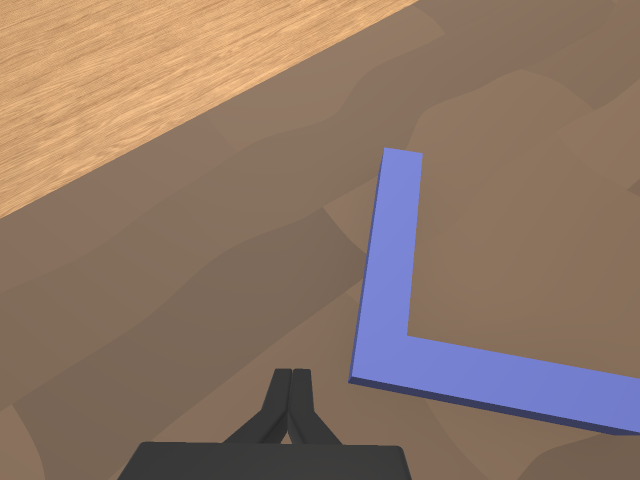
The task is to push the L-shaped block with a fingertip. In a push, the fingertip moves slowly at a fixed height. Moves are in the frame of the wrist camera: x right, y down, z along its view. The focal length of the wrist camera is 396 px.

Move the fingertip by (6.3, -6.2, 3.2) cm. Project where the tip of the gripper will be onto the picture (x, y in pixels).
(418, 237)

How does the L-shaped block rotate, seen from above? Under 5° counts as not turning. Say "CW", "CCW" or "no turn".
CW

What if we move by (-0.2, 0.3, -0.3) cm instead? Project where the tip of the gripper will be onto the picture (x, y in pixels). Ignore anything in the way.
(288, 388)
